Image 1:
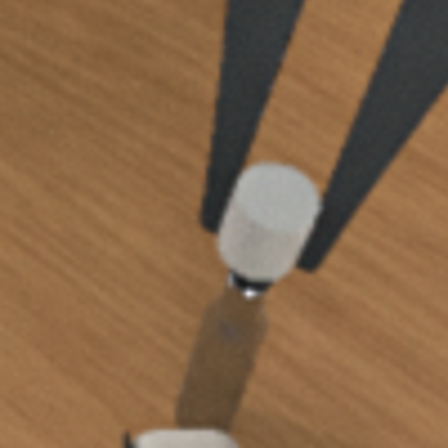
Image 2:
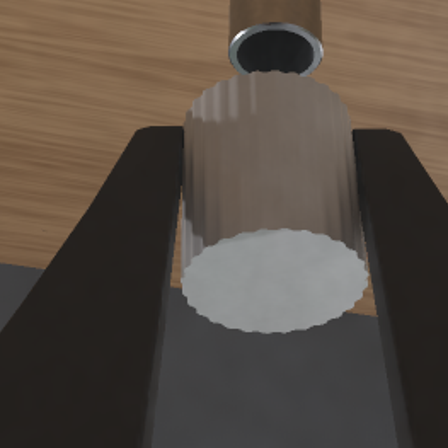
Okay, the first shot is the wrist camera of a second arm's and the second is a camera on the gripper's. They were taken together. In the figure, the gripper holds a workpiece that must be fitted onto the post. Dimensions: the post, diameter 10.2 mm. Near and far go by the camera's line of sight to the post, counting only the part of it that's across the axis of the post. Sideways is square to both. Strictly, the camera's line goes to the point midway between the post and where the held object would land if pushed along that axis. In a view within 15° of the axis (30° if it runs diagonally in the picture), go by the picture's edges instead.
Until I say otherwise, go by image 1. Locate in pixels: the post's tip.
[251, 274]
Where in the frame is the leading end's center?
[256, 247]
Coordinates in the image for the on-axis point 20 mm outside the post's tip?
[269, 224]
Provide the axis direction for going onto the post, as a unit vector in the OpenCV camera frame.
[-0.04, 0.60, 0.80]
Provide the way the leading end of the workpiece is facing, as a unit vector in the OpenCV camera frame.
[-0.09, 0.62, 0.78]
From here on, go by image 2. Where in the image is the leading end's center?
[266, 126]
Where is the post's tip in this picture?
[275, 55]
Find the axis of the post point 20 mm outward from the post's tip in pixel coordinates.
[276, 214]
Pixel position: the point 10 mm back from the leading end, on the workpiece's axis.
[271, 208]
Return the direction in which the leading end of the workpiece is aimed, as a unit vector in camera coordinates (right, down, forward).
[-0.03, -0.67, 0.74]
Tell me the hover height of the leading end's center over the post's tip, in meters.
0.010 m
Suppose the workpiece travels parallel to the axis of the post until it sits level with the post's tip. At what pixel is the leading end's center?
[266, 51]
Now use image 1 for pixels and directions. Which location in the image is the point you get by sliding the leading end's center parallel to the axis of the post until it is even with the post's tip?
[248, 271]
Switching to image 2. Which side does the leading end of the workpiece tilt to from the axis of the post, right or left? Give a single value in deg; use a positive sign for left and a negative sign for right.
2
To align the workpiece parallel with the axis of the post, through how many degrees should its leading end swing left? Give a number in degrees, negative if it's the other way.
-2
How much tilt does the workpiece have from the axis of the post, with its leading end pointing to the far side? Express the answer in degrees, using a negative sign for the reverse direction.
2
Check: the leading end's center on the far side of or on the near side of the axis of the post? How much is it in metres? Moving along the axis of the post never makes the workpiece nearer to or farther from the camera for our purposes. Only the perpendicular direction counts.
near side, 0.001 m
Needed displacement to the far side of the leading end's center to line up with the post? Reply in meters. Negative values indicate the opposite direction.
0.001
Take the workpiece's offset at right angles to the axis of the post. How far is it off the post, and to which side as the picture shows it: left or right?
1 mm to the left
